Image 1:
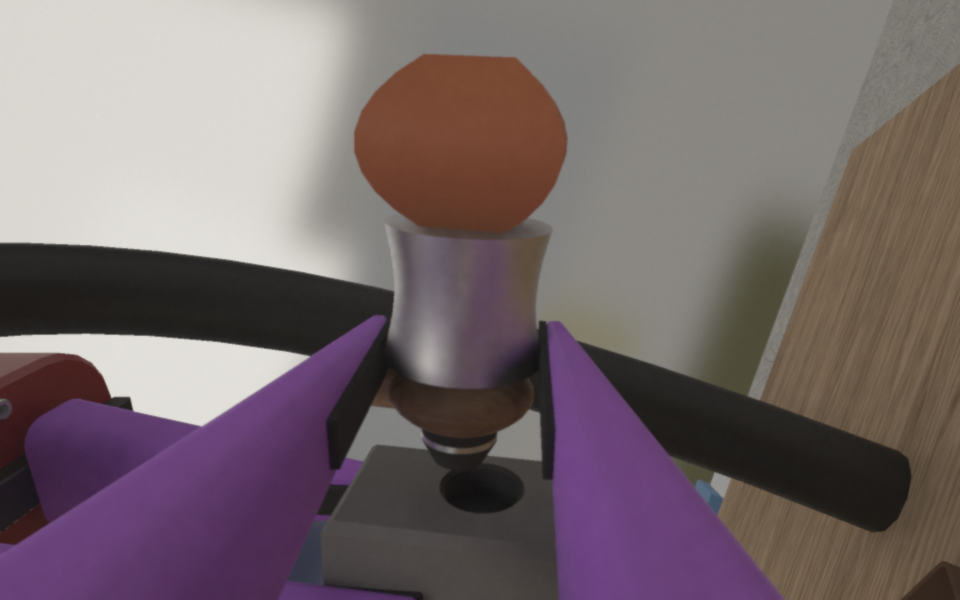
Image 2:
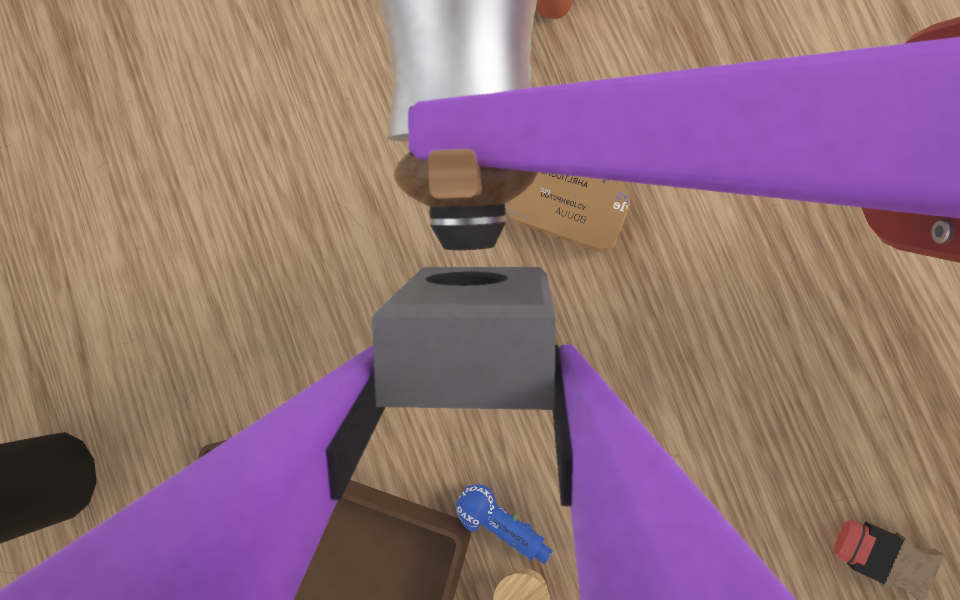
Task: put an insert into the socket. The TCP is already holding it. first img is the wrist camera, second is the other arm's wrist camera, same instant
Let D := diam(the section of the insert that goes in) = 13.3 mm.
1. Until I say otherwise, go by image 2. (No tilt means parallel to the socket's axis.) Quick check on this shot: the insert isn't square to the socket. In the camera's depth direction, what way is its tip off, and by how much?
Toward the camera, 2°

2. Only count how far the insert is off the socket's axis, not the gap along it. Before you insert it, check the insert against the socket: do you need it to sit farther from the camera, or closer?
Farther

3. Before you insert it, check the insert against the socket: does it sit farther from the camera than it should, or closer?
Closer

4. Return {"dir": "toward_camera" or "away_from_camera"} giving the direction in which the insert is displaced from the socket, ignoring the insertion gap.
{"dir": "toward_camera"}

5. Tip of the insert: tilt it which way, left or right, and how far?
2° to the left

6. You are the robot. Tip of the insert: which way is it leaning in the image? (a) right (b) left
a
